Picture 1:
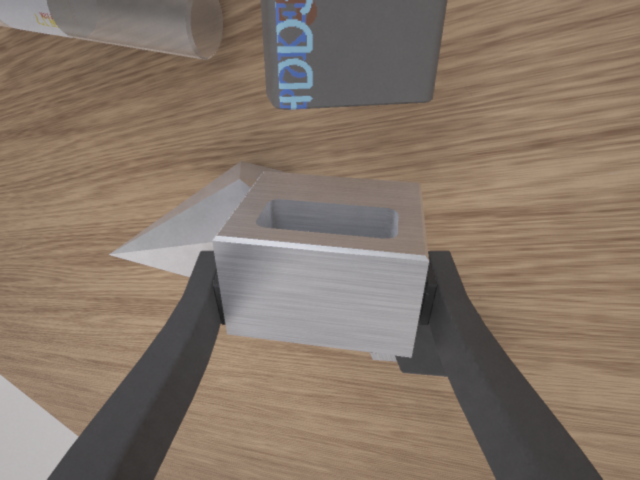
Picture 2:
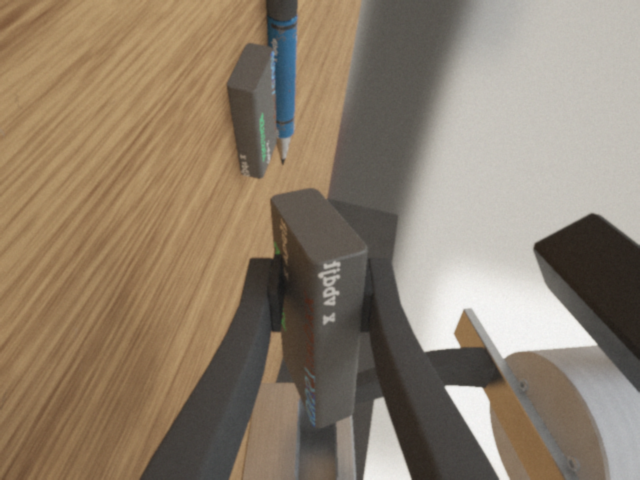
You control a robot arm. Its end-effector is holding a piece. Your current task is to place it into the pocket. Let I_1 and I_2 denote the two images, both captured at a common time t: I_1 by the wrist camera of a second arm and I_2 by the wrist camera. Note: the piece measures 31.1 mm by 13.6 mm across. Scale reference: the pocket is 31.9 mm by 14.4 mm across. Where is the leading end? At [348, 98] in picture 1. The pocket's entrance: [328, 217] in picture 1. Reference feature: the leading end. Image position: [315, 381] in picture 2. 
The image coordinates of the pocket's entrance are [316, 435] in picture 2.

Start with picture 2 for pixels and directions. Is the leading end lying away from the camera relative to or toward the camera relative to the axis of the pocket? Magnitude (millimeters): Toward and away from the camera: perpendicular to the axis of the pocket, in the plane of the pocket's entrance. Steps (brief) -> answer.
Picture 2: leading end at [315, 381], pocket at [316, 435]
Picture 1: leading end at [348, 98], pocket at [328, 217]
Let g be the gap along the axis, d the offset away from picture 2's camera, and s the offset to the right in picture 2
s ≈ -0.1 mm
In picture 2 it looks 15.9 mm out along the axis: 0.48 g + 0.88 d = 15.9
In picture 1 it looks 23.3 mm out along the axis: 0.88 g - 0.06 d - 0.48 s = 23.3
Solving: g = 26.7 mm, d = 3.5 mm
So: away, 3.5 mm

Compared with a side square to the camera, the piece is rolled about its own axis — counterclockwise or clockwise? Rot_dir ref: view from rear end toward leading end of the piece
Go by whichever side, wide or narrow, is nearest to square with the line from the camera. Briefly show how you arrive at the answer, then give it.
Across its leading end, its midline runs from [297, 388] to [333, 374]
Square to the camera, that would run from [296, 381] to [335, 381]
So it's rolled about 22° counterclockwise
So: counterclockwise

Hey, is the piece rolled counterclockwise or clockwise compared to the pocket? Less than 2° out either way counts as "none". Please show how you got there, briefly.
Across its leading end, its midline runs from [297, 388] to [333, 374]
Matched to the pocket, that would run from [296, 381] to [335, 381]
So it's rolled about 23° counterclockwise
So: counterclockwise

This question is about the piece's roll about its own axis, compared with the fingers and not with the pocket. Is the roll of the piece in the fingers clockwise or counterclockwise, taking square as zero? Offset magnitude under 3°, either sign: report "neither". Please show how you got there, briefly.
Across its leading end, its midline runs from [297, 388] to [333, 374]
Square in the fingers, that would run from [296, 381] to [335, 381]
So it's rolled about 23° counterclockwise
So: counterclockwise
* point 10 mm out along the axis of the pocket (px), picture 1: [329, 177]
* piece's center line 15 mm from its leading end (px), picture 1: [352, 9]
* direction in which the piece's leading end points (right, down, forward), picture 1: [-0.01, 0.85, 0.53]
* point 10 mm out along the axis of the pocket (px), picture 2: [316, 420]
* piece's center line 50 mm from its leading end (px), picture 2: [314, 260]
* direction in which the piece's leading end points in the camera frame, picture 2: [-0.01, 0.81, 0.59]
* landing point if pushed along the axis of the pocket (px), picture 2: [316, 426]
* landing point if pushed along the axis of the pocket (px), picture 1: [343, 218]
